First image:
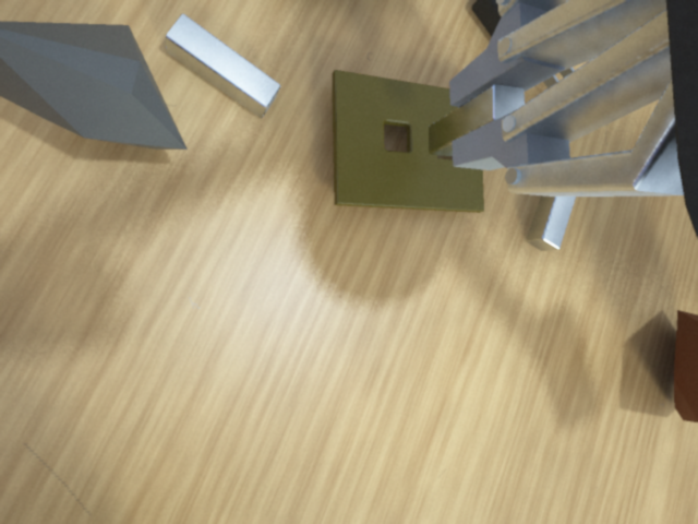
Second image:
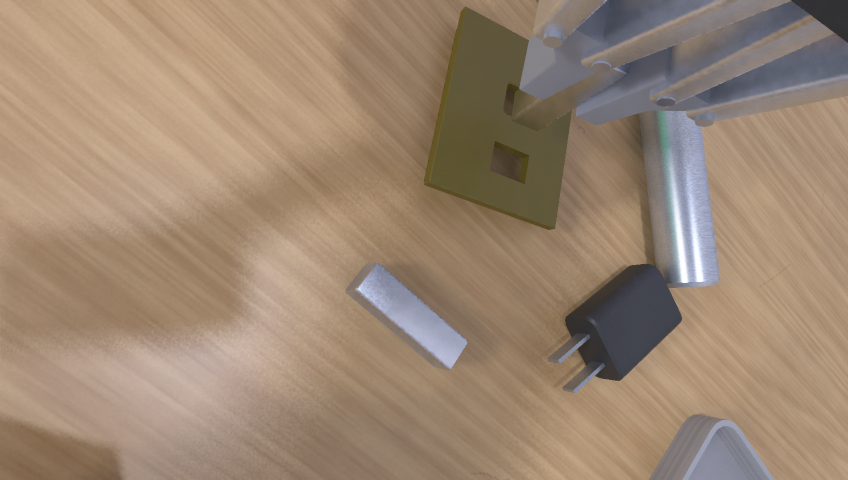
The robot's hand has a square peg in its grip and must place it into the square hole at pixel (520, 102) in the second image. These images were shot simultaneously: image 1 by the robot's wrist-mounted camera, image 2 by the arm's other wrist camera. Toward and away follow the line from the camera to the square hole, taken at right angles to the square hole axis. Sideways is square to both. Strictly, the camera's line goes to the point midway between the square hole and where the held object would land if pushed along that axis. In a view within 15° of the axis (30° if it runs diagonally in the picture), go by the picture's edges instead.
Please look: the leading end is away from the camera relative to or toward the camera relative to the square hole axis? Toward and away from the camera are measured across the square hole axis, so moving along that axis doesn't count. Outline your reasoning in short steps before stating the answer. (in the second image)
The second image: leading end at (526, 111), square hole at (520, 102)
The first image: leading end at (441, 141), square hole at (398, 136)
Let g be the gap along the axis, d the offset away from the second image's camera, and s the offset downward in the second image
s ≈ 4.0 mm
In the second image it looks 0.5 mm out along the axis: 0.68 g + 0.73 d - 0.01 s = 0.5
In the first image it looks 11.7 mm across the axis (down is positive): -0.98 d - 0.17 s = 11.7
Solving: g = 14.4 mm, d = -12.6 mm
Answer: toward
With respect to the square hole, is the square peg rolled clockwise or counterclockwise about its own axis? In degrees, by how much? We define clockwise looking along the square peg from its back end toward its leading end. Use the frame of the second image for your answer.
1 degree counterclockwise
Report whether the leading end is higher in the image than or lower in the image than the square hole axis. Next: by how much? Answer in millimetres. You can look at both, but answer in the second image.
4.0 mm lower
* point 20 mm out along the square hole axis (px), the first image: (421, 118)
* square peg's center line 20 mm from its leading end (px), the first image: (470, 125)
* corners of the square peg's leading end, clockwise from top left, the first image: (427, 125), (453, 127), (454, 156), (428, 154)
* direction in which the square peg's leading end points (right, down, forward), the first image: [-0.31, 0.01, 0.95]
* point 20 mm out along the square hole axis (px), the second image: (554, 81)
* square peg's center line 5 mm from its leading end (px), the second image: (535, 105)
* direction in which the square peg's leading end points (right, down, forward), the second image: [-0.39, 0.18, 0.90]
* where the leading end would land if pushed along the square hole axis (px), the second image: (503, 125)
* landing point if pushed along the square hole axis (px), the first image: (423, 151)
